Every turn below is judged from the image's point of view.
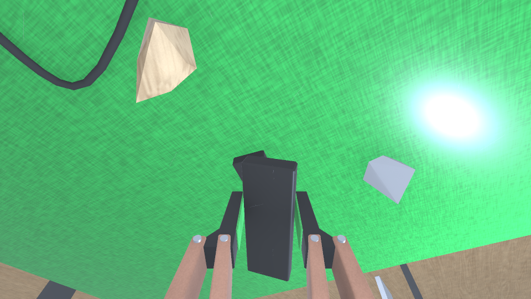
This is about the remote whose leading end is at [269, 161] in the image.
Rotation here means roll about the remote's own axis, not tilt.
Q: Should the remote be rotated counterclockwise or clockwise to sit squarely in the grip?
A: Counterclockwise

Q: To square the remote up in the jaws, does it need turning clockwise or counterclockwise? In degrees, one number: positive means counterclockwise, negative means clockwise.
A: 16
